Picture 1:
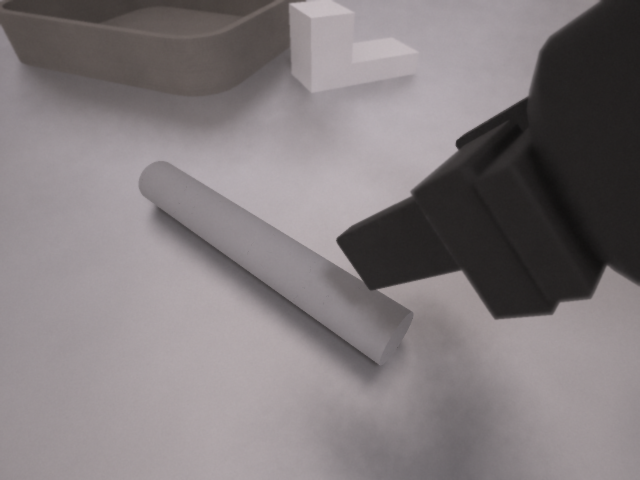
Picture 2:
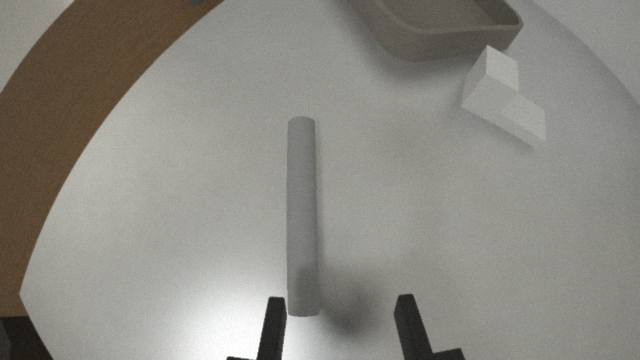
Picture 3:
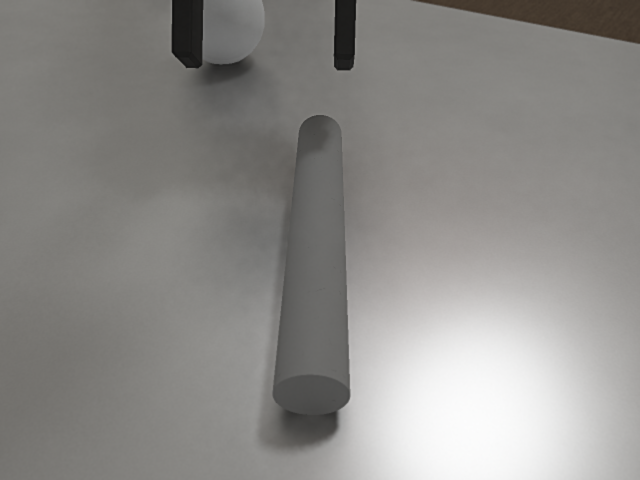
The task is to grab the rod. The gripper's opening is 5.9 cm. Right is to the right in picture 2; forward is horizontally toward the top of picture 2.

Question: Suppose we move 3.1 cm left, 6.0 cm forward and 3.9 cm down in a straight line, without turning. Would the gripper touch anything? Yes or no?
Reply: No
